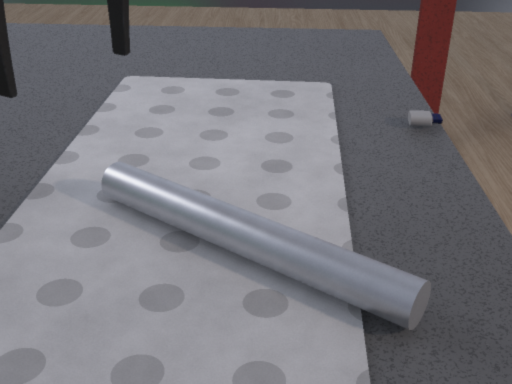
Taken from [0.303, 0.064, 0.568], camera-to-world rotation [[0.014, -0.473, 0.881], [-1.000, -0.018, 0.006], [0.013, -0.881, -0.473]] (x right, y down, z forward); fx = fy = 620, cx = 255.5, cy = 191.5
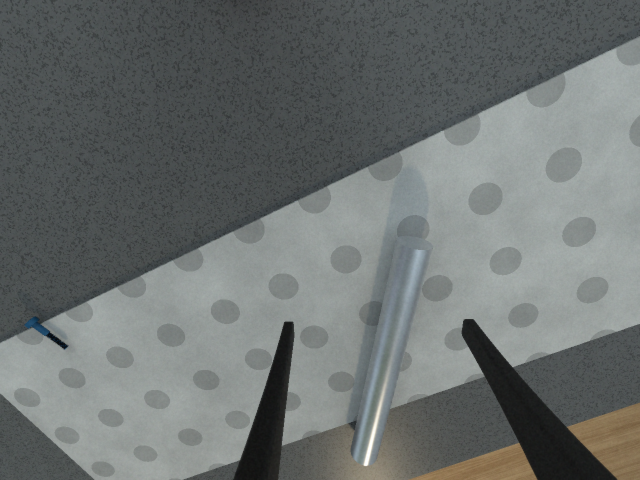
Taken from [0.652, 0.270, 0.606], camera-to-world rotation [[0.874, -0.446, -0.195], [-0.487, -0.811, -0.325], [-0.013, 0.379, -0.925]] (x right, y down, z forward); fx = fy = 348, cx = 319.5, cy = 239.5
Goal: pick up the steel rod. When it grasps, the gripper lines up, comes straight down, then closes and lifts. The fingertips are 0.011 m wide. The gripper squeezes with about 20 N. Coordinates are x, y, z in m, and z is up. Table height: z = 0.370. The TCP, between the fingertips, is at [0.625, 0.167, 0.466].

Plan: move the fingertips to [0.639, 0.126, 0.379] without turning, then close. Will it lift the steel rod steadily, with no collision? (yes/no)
no

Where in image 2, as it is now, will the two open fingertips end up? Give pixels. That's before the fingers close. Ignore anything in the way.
[348, 289] and [457, 288]

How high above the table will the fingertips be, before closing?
0.009 m

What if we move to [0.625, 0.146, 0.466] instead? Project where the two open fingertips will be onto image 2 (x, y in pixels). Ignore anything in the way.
[314, 358] and [476, 356]

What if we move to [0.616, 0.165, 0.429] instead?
[288, 298] and [426, 296]

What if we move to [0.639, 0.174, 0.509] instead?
[308, 375] and [539, 372]

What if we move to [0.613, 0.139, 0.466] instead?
[301, 377] and [459, 376]

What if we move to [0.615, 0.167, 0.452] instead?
[279, 320] and [434, 318]

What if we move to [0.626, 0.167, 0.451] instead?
[298, 310] and [454, 308]

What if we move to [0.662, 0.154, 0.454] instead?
[371, 304] and [532, 302]
